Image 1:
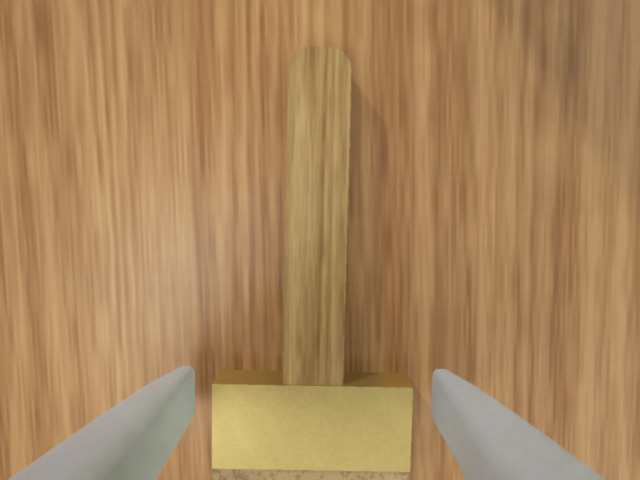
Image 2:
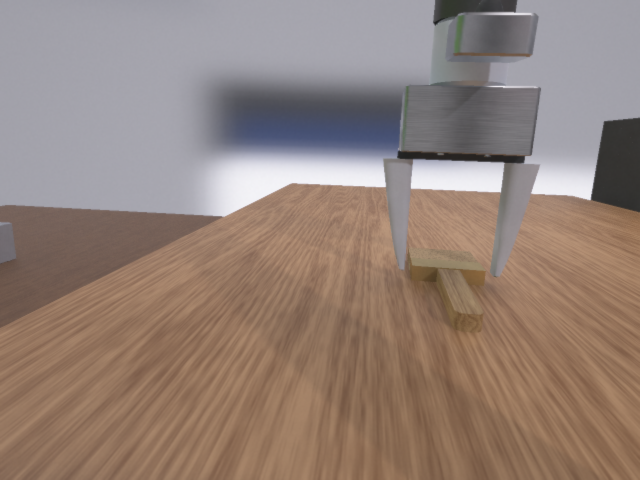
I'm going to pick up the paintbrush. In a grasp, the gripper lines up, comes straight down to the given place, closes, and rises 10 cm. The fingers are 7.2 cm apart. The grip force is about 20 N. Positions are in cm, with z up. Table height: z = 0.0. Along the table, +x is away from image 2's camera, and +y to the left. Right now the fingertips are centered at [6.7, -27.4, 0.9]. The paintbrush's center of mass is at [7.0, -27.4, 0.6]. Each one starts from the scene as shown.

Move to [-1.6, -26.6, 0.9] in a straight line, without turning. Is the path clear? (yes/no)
yes

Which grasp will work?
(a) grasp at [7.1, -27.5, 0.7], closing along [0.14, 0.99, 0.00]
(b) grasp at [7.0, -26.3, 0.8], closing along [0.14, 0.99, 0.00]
(a)

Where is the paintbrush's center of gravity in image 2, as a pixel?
[446, 273]

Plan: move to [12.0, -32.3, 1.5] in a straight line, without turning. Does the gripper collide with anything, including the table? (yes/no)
yes

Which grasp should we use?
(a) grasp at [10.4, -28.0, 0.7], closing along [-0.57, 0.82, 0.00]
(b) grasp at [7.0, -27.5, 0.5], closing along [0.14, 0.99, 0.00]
(b)

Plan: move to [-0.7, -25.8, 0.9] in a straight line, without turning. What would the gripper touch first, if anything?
Nothing

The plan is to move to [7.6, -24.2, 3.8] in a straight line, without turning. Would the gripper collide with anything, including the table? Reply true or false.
false

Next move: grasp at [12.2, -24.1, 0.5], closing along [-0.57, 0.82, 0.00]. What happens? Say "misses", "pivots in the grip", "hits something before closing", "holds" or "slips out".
slips out
